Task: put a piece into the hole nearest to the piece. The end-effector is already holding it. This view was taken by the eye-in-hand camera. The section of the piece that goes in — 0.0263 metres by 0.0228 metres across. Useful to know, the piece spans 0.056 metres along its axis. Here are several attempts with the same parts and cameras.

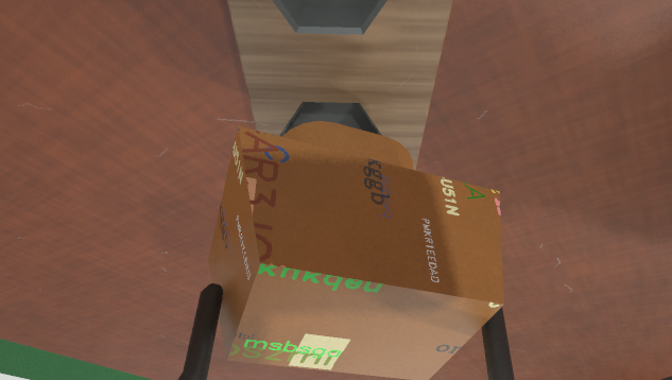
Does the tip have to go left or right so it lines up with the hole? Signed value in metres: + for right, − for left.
-0.0023

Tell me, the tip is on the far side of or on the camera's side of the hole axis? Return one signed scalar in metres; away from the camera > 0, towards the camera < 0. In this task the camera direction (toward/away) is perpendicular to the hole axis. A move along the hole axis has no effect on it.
0.0016

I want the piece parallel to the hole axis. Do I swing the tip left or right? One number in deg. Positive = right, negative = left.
6
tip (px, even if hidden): (339, 157)
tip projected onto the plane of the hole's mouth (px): (339, 141)

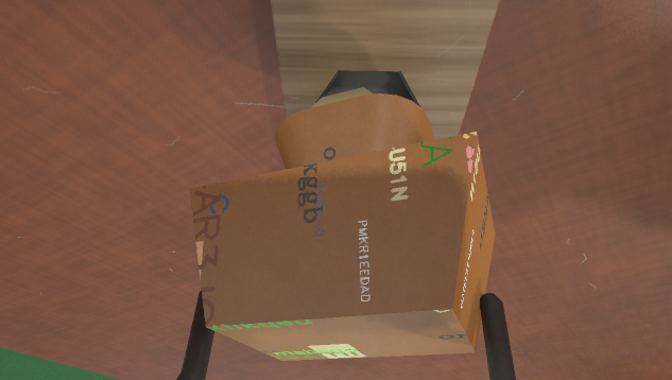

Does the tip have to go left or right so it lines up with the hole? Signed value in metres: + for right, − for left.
0.0030

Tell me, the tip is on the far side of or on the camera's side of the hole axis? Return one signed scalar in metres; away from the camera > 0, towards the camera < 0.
-0.0013

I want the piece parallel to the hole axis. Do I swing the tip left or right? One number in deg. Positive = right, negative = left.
-1
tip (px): (354, 117)
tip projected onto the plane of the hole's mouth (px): (355, 108)

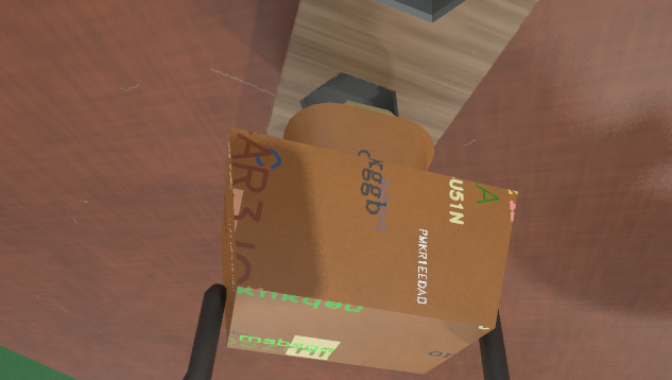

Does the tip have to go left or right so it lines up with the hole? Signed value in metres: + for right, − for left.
-0.0021

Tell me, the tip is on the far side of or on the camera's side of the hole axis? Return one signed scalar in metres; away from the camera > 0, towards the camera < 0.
-0.0016

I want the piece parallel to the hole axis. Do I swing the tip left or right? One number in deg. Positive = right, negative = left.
3
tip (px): (357, 131)
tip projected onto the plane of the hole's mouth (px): (359, 114)

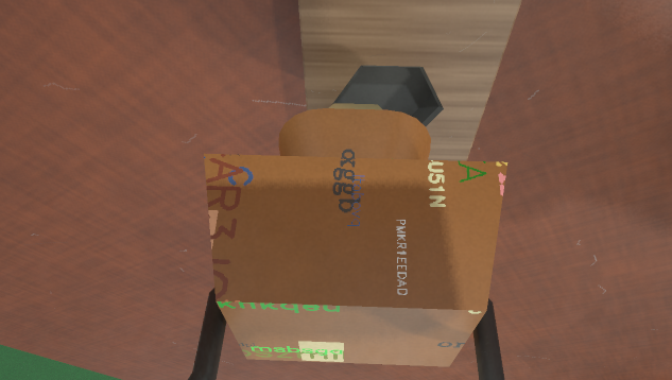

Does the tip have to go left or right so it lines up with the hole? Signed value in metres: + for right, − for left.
0.0084

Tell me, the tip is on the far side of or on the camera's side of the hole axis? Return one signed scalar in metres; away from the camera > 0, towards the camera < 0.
0.0030

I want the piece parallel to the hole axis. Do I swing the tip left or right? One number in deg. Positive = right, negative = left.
0
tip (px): (354, 131)
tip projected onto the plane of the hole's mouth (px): (355, 117)

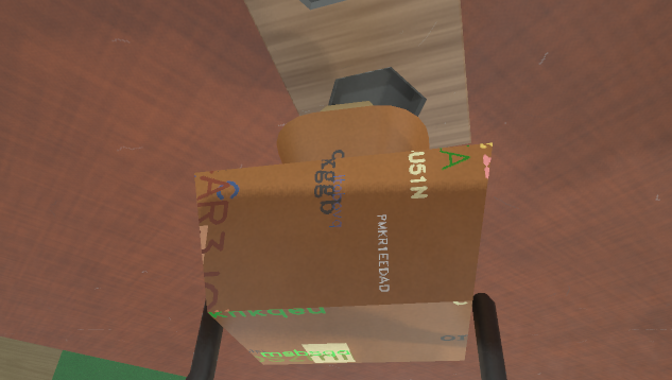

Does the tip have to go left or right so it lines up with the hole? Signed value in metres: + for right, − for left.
0.0053

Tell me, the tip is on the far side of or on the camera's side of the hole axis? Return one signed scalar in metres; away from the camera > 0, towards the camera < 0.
-0.0032

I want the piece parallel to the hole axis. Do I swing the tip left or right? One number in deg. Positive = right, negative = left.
0
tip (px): (353, 130)
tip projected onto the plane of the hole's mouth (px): (354, 101)

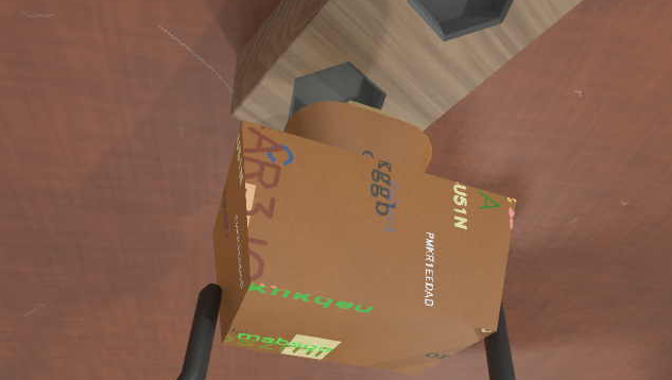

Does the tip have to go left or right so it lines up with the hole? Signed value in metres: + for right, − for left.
-0.0043

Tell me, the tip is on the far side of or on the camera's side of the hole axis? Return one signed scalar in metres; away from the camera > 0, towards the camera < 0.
-0.0008

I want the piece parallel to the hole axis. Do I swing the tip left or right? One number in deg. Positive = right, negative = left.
-8
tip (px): (355, 131)
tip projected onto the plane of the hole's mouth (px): (350, 104)

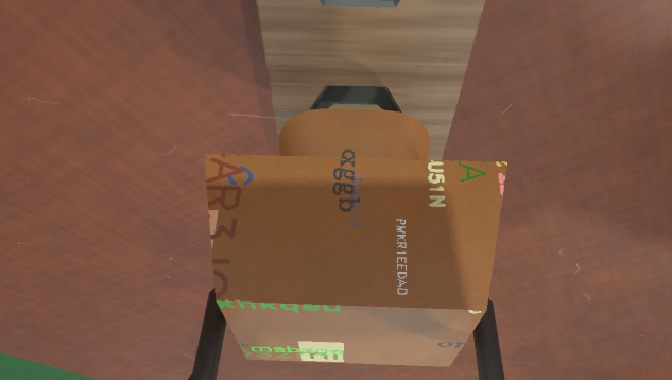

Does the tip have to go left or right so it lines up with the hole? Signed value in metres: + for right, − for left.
0.0000

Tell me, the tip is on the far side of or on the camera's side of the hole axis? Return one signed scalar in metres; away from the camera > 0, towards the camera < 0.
0.0000

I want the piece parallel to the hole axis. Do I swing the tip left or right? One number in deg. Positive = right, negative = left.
0
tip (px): (354, 131)
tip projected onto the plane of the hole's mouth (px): (354, 125)

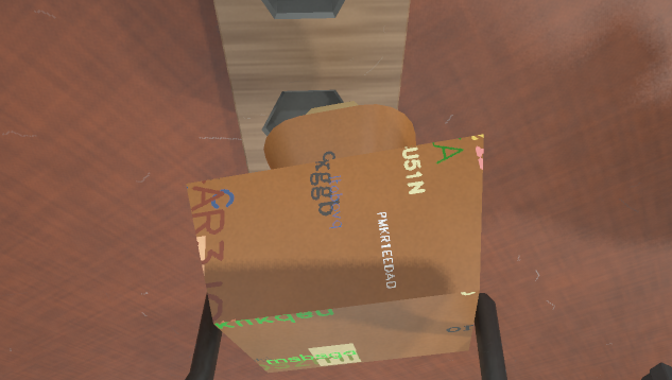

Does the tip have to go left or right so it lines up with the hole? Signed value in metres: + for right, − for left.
-0.0077

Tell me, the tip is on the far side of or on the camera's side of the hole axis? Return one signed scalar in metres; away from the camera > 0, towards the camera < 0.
-0.0094

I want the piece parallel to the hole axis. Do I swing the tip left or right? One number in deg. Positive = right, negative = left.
1
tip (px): (339, 131)
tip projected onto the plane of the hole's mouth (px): (337, 99)
